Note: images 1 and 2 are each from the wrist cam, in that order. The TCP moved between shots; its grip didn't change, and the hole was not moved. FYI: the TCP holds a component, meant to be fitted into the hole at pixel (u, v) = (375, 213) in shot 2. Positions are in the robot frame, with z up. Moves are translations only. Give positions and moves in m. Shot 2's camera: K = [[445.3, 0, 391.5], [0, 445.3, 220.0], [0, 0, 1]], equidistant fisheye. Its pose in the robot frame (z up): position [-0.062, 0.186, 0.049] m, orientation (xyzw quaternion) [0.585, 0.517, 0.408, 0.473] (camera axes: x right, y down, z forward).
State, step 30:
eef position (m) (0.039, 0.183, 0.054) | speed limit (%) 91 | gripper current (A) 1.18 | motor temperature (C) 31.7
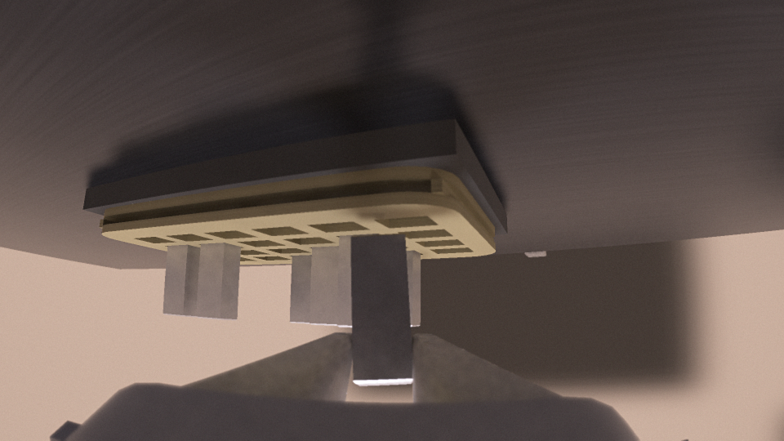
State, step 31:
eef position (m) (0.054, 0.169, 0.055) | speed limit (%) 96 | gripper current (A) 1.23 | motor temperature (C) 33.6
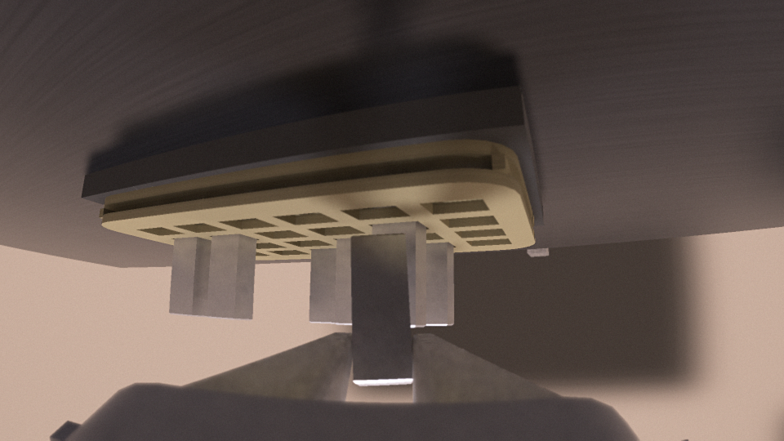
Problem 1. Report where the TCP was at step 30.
(0.039, 0.183, 0.054)
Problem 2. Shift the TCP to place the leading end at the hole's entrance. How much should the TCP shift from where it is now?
(0.001, -0.001, -0.008)
